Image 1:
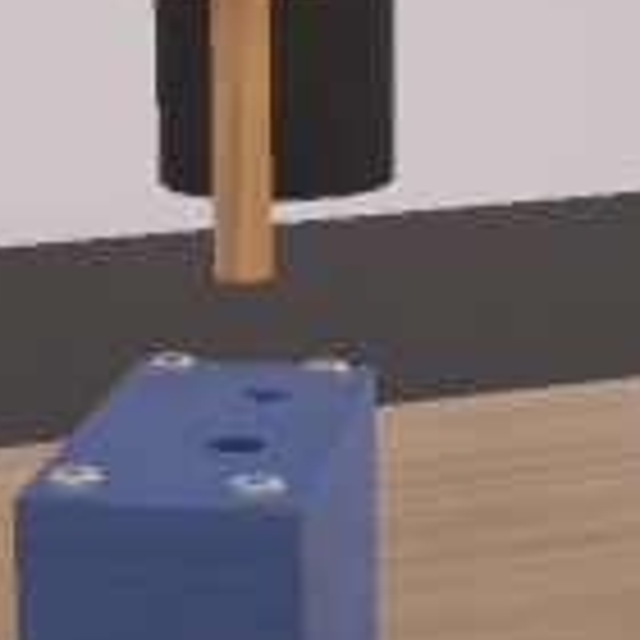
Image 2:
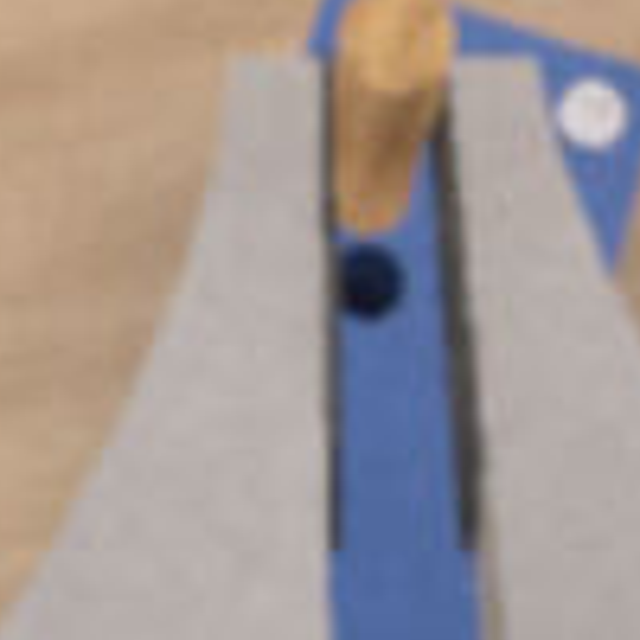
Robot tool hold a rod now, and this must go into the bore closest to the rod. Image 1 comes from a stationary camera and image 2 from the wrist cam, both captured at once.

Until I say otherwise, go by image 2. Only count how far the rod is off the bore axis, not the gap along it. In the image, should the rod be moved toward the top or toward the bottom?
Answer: Bottom
